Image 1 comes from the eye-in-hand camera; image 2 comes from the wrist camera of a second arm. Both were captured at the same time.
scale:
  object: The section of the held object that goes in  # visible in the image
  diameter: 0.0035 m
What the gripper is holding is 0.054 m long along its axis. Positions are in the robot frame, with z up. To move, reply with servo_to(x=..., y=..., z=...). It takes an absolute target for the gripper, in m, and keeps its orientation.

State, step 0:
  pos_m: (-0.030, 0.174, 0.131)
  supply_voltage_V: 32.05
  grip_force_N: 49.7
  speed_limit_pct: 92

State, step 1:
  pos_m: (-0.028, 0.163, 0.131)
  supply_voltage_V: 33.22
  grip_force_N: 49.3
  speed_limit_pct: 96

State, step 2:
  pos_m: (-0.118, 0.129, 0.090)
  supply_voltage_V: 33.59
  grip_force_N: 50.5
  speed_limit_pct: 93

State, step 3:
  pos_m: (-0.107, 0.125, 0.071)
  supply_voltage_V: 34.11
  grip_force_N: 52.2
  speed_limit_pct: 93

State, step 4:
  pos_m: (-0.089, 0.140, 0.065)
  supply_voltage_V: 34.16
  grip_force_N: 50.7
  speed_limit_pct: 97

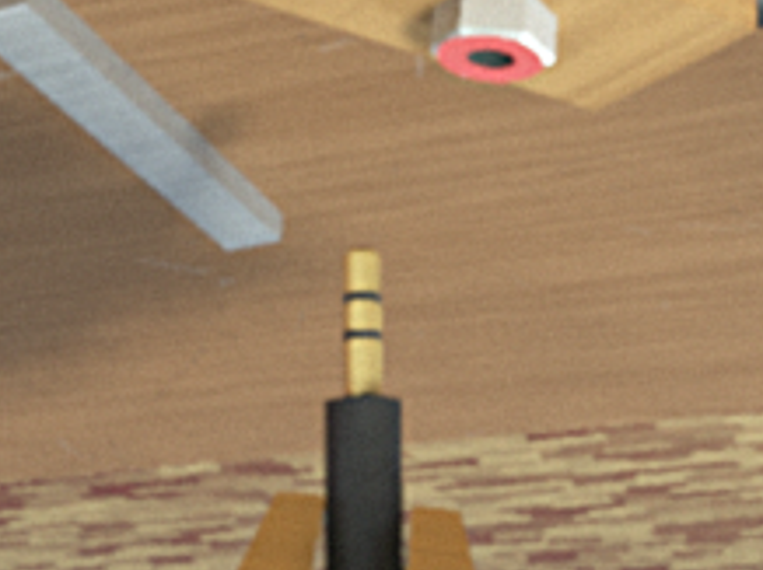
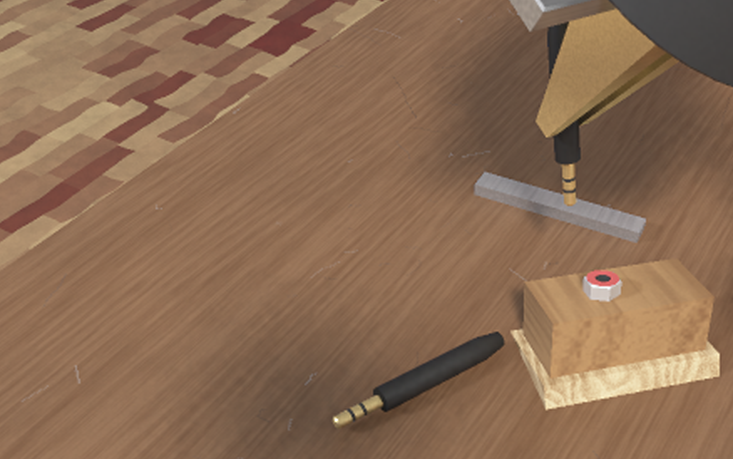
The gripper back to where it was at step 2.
servo_to(x=-0.118, y=0.129, z=0.090)
